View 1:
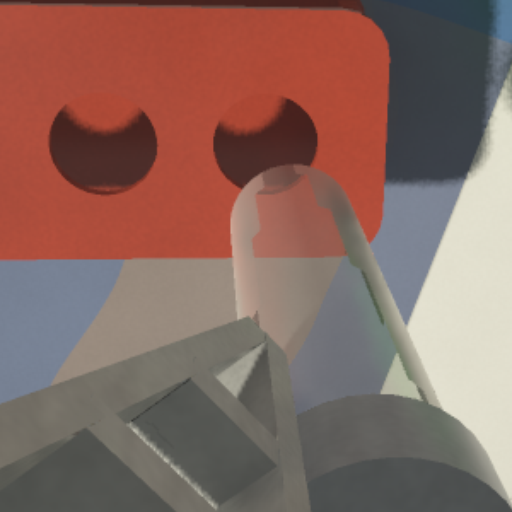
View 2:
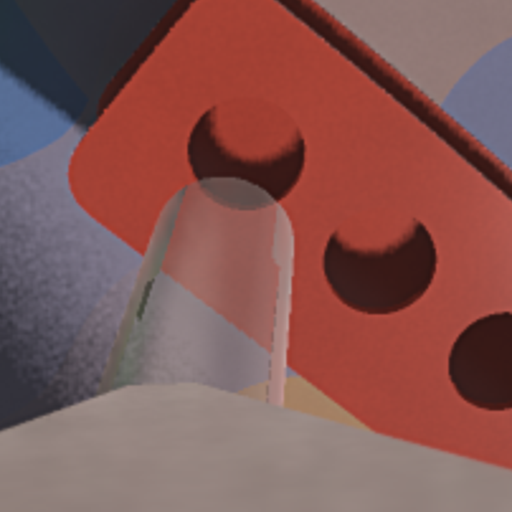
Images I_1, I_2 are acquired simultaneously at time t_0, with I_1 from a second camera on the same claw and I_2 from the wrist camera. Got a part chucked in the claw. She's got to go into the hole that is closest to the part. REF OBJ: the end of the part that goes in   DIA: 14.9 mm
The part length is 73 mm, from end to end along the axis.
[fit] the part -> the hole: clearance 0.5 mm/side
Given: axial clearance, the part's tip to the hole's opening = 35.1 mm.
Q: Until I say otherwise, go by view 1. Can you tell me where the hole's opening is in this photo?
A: [266, 145]

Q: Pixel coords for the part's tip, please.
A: [291, 221]

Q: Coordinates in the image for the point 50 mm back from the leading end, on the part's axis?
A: [340, 412]

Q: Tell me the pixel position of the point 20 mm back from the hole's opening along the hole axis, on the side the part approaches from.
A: [270, 186]

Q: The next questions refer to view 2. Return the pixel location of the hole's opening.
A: [246, 154]

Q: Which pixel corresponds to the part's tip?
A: [224, 240]

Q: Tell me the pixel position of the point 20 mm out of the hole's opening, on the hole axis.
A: [244, 202]

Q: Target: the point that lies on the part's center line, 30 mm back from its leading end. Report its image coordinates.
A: [197, 371]

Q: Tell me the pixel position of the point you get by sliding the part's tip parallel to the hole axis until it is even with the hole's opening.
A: [230, 147]

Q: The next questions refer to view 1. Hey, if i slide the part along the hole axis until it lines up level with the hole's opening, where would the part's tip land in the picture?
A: [280, 141]

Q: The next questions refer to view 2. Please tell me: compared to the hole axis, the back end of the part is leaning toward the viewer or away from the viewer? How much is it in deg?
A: Away, 1°

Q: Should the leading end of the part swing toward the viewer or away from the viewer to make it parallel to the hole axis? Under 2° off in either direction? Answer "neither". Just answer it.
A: neither

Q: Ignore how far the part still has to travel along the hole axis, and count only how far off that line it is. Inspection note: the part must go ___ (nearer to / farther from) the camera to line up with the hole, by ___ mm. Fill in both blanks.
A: Farther from, 0.9 mm

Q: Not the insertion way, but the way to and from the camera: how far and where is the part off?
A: 0.9 mm too close to the camera

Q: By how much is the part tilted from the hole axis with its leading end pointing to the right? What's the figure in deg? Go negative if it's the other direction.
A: +3

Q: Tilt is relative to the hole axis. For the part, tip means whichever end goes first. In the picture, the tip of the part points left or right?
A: right

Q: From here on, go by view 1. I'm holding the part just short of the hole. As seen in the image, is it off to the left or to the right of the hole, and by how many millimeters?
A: To the right, 2.3 mm

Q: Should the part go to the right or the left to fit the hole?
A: It should go to the left.
